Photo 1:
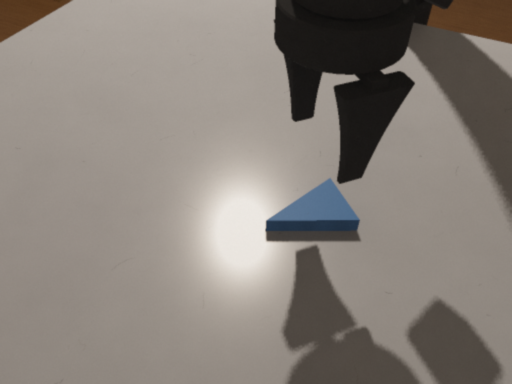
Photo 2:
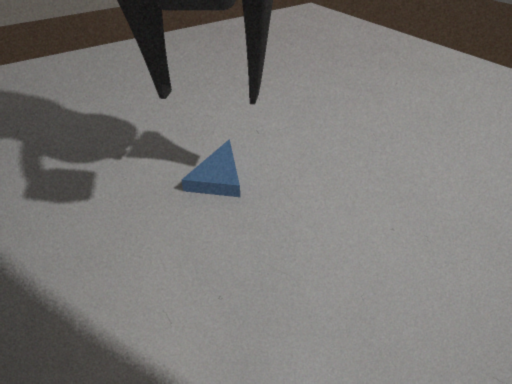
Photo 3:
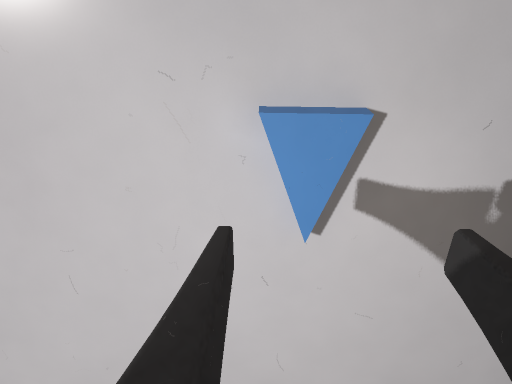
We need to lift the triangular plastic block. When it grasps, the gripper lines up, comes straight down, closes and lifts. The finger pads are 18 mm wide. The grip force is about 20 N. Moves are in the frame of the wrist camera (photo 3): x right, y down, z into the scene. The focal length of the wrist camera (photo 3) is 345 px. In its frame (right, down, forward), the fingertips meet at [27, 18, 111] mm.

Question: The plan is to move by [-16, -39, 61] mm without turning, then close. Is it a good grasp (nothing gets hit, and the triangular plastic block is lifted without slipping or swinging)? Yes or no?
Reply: No

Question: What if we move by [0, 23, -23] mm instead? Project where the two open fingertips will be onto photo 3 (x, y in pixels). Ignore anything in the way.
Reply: [227, 350] and [500, 356]

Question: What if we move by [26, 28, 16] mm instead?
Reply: [305, 315] and [495, 319]

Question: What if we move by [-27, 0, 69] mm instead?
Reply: [189, 226] and [321, 228]

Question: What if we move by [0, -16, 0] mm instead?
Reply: [233, 199] and [448, 201]
